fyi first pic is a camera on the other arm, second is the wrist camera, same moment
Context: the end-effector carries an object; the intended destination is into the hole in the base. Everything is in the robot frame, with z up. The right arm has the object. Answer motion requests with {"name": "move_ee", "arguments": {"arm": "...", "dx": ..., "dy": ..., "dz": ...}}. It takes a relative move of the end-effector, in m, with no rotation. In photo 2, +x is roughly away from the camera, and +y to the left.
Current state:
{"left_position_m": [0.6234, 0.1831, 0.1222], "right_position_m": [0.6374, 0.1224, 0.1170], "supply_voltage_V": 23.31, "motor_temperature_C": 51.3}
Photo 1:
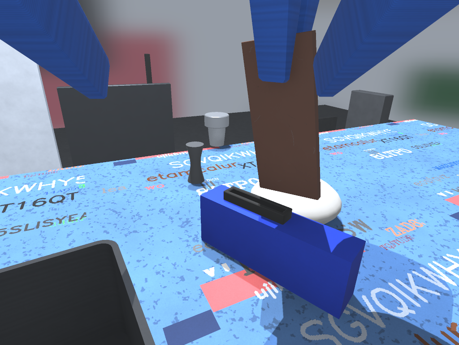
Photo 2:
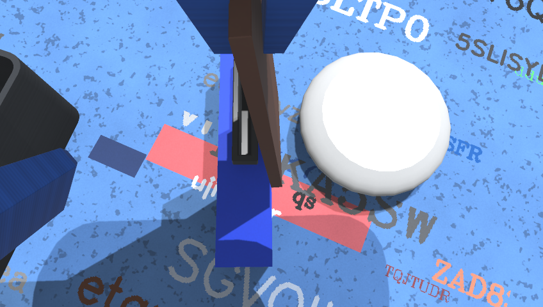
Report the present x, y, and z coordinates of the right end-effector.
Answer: [0.6374, 0.1224, 0.1170]

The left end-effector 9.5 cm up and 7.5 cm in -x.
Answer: {"name": "move_ee", "arguments": {"arm": "left", "dx": -0.0750, "dy": 0.0000, "dz": 0.0950}}

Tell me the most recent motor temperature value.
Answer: 51.3 C
